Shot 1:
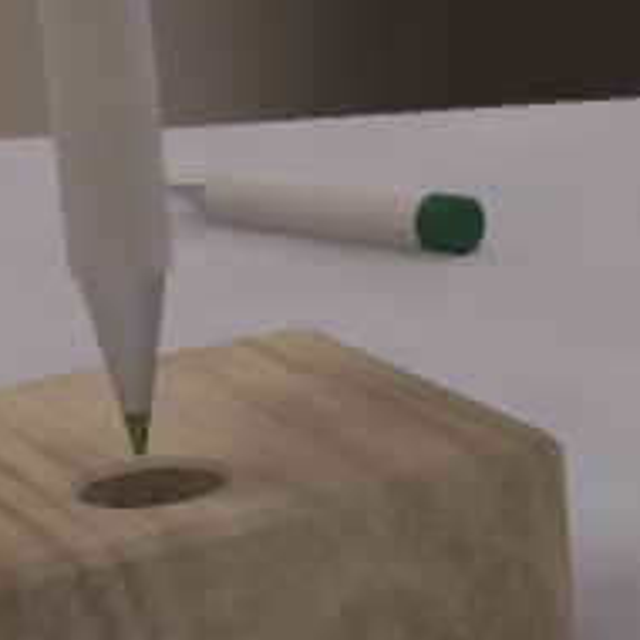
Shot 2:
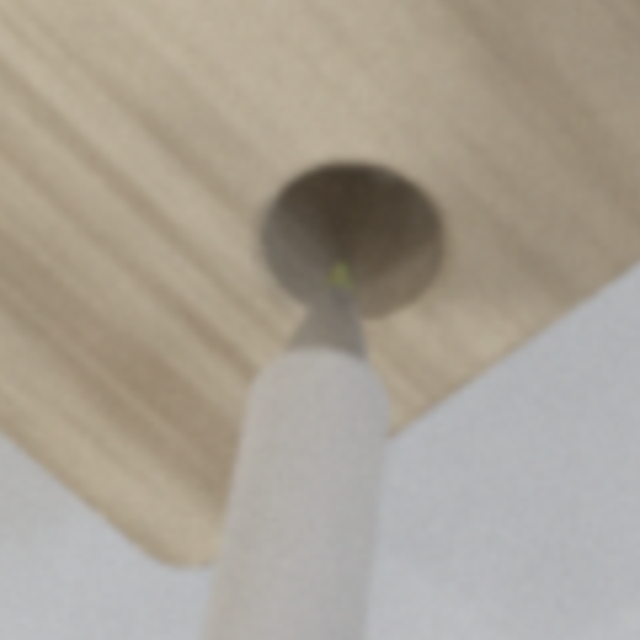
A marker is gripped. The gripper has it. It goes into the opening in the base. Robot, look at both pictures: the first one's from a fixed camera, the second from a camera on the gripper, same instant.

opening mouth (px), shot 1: (150, 481)
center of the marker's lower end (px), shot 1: (140, 454)
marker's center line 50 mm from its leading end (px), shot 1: (100, 63)
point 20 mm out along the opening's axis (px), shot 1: (135, 329)
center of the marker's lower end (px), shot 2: (340, 269)
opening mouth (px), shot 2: (352, 249)
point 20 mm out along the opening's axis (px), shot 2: (335, 359)
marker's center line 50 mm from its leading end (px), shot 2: (291, 586)
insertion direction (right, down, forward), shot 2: [0.09, -0.66, 0.75]
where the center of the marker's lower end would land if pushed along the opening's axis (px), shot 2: (343, 250)
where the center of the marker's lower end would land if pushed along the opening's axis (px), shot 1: (143, 481)

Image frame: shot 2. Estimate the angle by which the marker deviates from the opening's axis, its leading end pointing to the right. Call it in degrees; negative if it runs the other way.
0

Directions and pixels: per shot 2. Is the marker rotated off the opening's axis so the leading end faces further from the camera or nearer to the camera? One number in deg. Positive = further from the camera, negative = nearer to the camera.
0
